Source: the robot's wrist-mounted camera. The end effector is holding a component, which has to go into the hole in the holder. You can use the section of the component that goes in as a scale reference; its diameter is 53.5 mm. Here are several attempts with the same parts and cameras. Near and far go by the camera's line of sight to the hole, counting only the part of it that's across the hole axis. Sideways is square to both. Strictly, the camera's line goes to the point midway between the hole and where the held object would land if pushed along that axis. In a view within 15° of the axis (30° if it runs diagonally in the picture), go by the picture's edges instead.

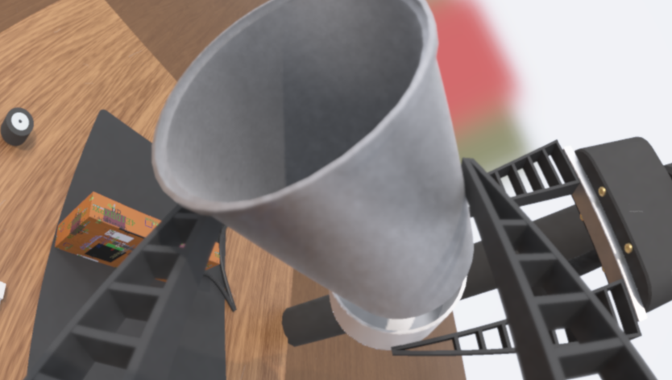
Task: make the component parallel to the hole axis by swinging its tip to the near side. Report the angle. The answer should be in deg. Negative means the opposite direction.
9
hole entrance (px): (398, 263)
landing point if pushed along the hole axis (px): (397, 263)
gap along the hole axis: 14.9 mm

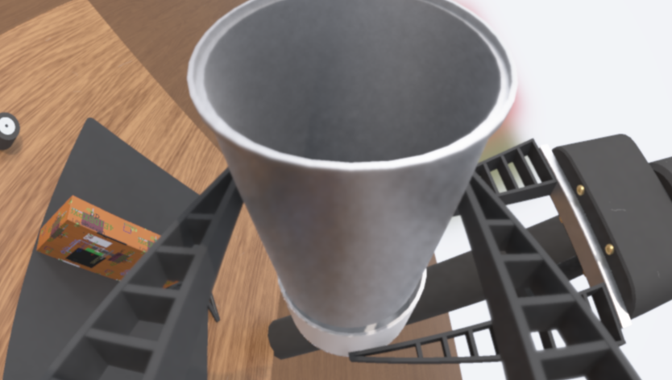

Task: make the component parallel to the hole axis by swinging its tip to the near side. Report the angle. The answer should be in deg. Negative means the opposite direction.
0
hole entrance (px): (351, 263)
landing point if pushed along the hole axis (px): (349, 264)
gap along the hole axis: 5.2 mm
